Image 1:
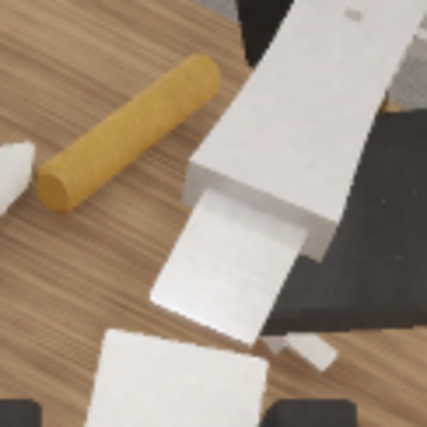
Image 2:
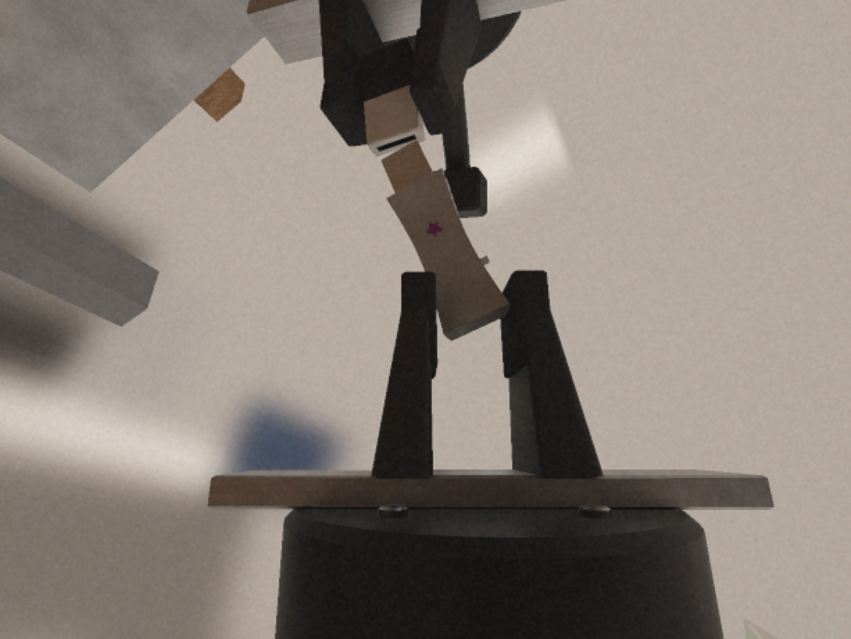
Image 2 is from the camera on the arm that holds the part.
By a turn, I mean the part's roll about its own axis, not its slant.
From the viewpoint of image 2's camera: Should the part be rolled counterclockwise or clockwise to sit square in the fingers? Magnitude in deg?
Clockwise, 18 degrees

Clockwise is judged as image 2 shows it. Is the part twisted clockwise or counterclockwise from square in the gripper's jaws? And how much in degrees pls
Counterclockwise, 18 degrees

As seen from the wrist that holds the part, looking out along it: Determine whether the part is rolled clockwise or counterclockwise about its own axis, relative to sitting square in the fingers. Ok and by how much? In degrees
Counterclockwise, 18 degrees

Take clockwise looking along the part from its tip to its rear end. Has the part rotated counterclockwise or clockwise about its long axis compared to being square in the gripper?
Clockwise
